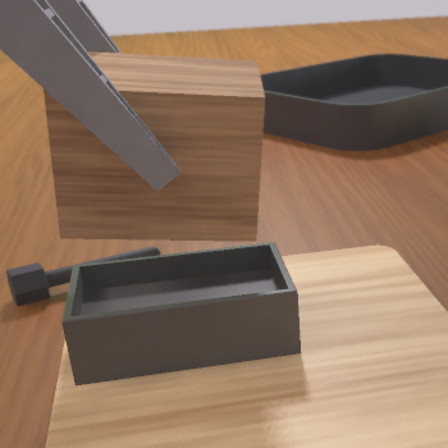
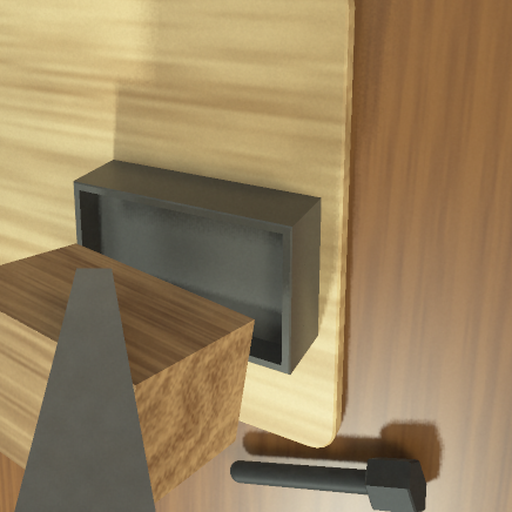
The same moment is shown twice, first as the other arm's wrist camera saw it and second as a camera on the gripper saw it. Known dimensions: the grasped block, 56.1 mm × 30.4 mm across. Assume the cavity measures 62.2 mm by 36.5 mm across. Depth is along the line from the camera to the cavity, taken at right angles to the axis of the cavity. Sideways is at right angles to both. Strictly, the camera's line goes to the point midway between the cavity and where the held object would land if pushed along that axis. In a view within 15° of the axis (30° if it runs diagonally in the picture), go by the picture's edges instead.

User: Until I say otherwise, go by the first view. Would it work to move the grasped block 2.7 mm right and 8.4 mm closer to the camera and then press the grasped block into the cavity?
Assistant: Not yet. Tilt the grasped block's rear end 6° left and 10° farther from the camera, pivoting on its leading end. Turn it 4° counterclockwise, as seen from its rear end. Then make that move, and push it straight in.
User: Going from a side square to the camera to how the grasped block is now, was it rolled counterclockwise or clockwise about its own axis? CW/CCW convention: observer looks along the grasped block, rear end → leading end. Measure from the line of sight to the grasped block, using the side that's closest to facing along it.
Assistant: Clockwise
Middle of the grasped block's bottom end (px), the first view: [162, 214]
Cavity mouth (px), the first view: [179, 277]
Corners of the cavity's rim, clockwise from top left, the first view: [79, 266], [269, 244], [288, 288], [70, 316]
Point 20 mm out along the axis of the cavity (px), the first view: [171, 216]
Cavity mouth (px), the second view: [174, 272]
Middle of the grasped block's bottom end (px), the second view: [149, 334]
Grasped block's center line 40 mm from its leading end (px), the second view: [37, 388]
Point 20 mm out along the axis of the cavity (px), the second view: [134, 306]
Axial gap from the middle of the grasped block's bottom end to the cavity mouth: 17.8 mm
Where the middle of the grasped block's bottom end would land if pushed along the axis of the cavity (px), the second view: [183, 302]
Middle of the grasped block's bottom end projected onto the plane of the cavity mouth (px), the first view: [169, 267]
